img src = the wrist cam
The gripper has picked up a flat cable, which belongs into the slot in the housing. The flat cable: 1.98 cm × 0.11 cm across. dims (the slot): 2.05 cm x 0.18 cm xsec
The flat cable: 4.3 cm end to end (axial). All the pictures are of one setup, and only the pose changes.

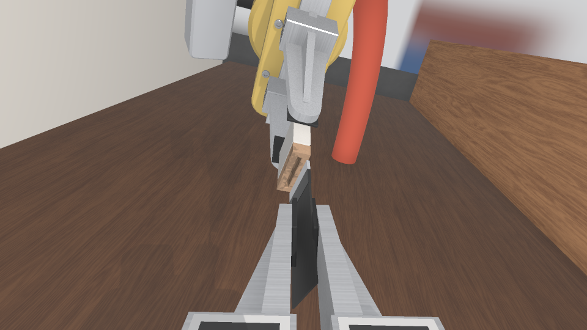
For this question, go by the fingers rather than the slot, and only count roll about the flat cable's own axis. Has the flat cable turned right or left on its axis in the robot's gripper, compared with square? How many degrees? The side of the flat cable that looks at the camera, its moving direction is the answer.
17° right
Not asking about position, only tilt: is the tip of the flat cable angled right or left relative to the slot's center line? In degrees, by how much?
3° left
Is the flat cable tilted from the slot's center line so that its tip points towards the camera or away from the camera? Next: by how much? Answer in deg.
1° away
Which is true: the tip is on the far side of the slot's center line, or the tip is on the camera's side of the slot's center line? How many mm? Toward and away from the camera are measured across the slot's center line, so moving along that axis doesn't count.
12.0 mm to the camera's side

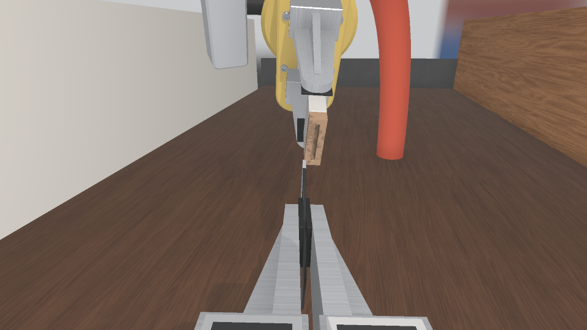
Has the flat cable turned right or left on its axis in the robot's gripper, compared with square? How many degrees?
0°
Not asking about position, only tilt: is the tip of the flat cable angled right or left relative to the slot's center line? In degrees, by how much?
0°
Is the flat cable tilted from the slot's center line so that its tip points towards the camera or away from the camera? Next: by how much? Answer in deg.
1° away
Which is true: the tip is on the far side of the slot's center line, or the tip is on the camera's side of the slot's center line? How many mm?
3.6 mm to the camera's side

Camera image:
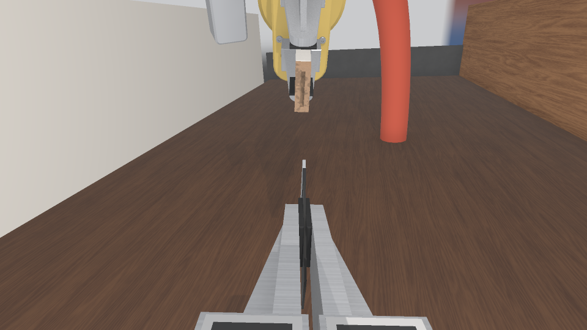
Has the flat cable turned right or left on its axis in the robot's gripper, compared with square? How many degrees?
0°
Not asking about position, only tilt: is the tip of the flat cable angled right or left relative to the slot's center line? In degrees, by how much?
0°
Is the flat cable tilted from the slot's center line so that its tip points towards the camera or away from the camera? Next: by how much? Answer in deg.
0°
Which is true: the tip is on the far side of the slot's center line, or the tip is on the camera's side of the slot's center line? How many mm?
0.0 mm

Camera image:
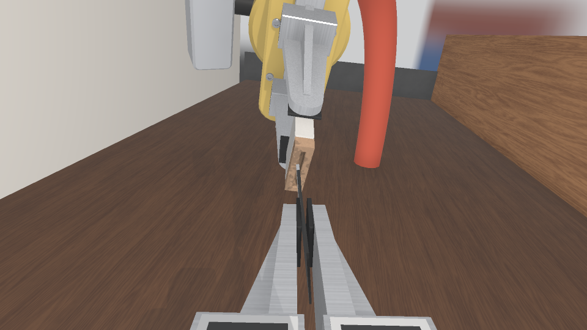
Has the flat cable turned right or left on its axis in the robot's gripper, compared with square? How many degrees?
5° left
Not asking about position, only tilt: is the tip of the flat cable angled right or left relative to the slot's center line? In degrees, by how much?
4° left
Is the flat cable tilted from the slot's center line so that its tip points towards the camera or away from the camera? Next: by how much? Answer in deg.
16° away
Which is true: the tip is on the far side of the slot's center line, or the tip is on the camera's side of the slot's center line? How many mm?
0.1 mm to the far side

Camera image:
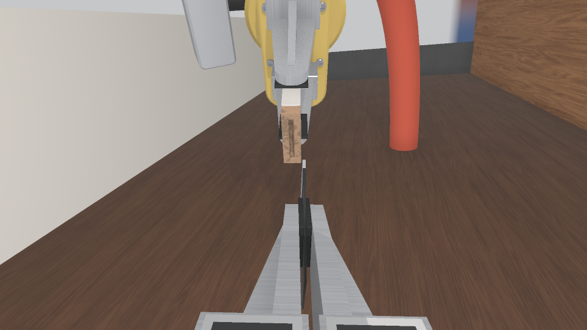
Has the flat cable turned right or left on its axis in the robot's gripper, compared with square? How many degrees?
0°
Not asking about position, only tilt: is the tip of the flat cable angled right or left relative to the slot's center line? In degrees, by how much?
0°
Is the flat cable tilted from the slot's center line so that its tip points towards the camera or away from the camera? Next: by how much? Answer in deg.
0°
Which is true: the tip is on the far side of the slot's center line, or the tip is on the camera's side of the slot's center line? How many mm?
3.4 mm to the far side

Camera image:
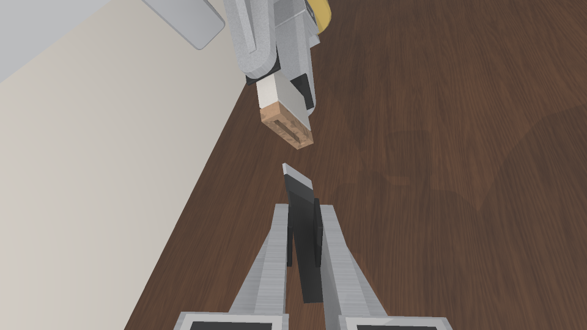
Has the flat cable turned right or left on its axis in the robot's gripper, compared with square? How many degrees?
30° left
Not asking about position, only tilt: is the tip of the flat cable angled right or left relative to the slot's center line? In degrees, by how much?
0°
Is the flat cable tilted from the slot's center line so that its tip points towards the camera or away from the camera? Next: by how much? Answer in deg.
1° away
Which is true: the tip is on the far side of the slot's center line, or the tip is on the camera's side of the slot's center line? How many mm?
4.1 mm to the far side

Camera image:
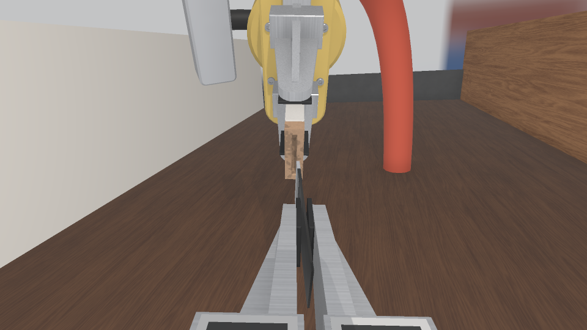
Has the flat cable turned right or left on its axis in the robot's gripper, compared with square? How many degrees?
0°
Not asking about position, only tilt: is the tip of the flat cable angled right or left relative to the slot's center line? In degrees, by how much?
5° left
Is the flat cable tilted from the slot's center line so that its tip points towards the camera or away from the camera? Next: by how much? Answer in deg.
2° away
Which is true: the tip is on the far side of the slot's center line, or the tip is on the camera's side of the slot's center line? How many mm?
2.3 mm to the far side

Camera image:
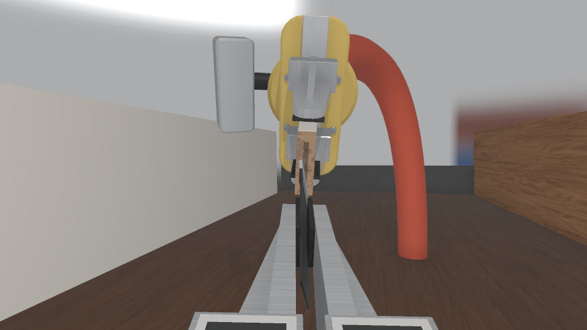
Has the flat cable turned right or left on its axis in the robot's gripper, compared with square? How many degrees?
9° left
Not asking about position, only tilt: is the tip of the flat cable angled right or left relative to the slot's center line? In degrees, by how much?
5° left
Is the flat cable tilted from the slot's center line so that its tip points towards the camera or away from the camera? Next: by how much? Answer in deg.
20° towards
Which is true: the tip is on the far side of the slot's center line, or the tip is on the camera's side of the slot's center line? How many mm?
0.2 mm to the far side
